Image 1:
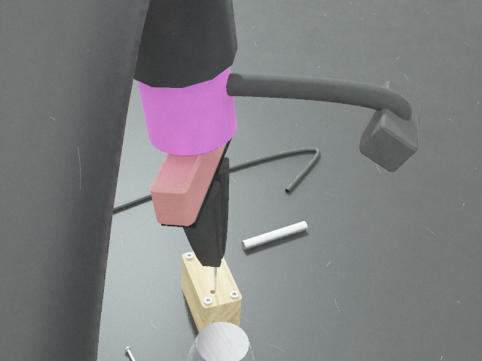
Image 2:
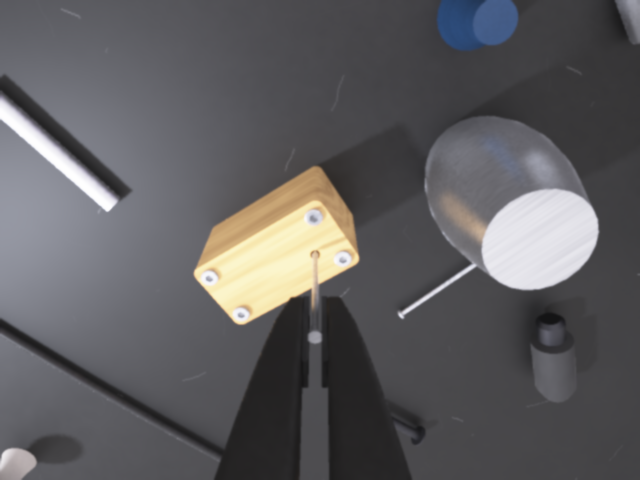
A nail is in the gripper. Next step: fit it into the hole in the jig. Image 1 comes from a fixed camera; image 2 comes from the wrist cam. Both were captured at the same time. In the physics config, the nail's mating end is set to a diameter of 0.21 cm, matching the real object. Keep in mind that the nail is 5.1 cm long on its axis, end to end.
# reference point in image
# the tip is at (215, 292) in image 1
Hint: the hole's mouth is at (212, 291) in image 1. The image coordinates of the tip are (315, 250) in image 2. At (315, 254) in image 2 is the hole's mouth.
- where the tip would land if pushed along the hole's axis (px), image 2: (315, 250)
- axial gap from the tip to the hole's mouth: 0 mm

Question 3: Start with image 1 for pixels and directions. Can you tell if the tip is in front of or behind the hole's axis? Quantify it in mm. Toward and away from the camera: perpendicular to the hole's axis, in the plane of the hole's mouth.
0 mm
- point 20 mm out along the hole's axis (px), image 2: (315, 282)

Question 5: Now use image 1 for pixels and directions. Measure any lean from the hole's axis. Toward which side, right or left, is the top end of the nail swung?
left
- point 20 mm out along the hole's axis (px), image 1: (213, 274)
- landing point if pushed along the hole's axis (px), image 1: (215, 292)

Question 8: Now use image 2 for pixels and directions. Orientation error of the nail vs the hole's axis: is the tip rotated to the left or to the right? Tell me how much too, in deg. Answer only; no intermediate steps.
0.2° left
